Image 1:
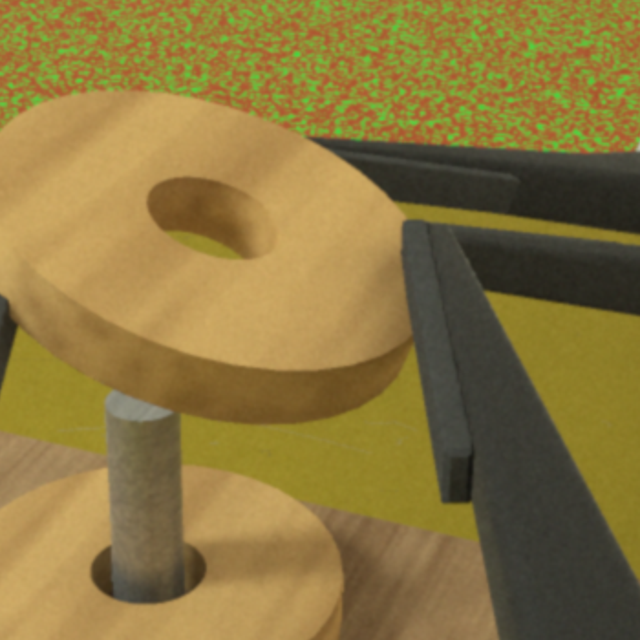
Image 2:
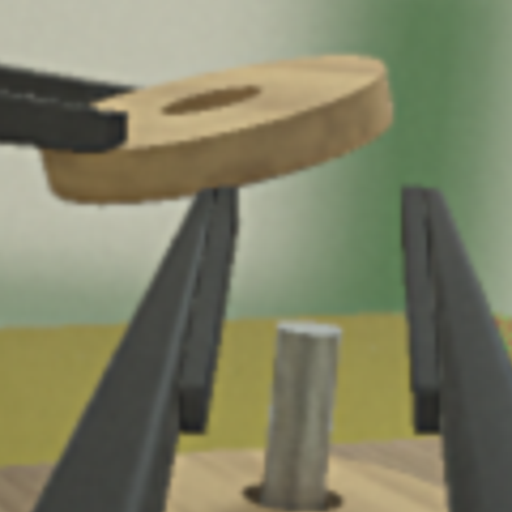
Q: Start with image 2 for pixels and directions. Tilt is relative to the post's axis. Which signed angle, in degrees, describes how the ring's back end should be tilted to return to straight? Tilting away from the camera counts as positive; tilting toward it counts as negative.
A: +9°
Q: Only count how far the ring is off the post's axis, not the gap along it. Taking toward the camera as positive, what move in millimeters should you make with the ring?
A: 1.7 mm
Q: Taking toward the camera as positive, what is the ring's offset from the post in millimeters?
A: -1.7 mm
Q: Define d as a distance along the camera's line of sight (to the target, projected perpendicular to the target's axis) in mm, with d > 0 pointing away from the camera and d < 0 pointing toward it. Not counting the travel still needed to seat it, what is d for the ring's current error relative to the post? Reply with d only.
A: 1.7
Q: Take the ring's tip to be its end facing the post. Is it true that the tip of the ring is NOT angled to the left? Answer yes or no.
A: yes
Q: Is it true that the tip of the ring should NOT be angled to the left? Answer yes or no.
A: no
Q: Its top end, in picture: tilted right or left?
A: left
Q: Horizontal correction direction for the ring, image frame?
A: right
